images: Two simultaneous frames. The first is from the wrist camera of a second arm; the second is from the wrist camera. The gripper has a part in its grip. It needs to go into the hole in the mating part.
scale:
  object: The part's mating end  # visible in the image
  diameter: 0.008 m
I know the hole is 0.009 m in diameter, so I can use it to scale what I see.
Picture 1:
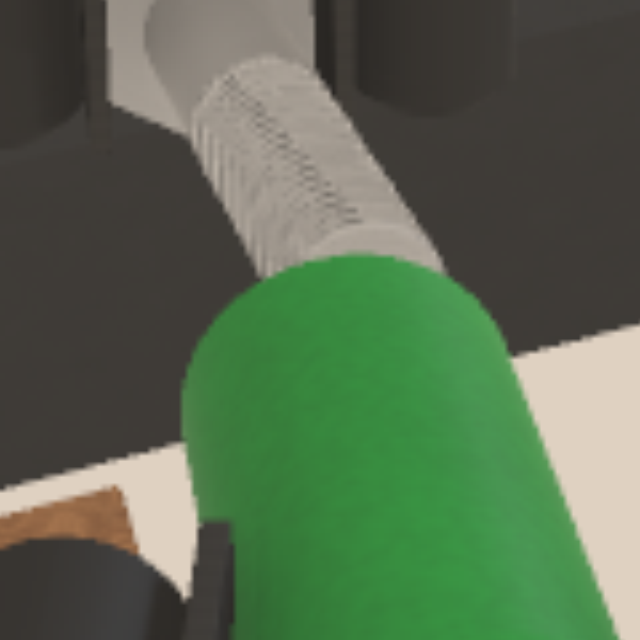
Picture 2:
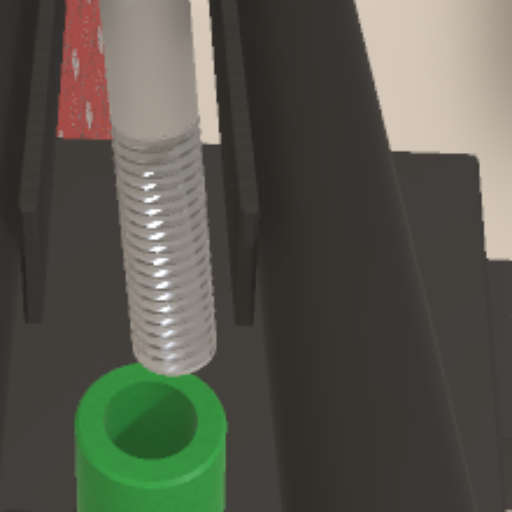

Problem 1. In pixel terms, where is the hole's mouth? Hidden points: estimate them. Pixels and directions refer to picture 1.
[346, 399]

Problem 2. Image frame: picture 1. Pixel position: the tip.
[368, 301]

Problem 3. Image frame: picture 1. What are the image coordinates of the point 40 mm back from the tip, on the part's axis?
[215, 41]

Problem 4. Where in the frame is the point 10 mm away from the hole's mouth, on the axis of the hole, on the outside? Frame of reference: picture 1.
[316, 292]

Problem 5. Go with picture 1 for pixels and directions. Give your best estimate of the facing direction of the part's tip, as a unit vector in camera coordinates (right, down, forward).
[0.25, 0.33, -0.91]

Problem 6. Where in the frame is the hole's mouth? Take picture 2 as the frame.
[150, 419]

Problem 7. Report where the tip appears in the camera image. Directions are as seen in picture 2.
[174, 347]

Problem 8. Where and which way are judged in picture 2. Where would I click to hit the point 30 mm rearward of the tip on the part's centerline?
[149, 61]

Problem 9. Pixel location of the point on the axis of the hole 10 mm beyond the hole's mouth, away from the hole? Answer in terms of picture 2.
[150, 339]

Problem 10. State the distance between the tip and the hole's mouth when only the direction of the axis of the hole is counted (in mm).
9 mm

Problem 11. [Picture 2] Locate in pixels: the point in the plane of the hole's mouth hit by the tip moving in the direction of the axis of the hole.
[174, 418]

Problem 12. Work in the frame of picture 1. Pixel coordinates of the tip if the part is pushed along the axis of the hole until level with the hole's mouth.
[398, 397]

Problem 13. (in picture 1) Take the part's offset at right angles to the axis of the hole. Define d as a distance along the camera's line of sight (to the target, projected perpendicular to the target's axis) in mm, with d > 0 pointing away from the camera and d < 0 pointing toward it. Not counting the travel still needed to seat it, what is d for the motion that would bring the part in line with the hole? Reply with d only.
-1

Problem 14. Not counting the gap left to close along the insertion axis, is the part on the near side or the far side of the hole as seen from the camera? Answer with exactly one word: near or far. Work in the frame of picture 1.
far

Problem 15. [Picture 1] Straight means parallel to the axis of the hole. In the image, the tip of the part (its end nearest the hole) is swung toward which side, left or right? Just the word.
right

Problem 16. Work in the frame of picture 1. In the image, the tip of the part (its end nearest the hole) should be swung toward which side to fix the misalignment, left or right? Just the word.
left

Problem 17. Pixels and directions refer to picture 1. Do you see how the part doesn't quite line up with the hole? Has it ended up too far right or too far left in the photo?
It's ended up too far right.

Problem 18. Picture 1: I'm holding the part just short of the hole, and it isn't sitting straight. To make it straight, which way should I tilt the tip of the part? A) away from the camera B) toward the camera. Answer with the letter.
A

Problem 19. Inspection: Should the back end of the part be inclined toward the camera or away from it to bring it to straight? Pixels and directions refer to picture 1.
The back end should be inclined 4° toward the camera.
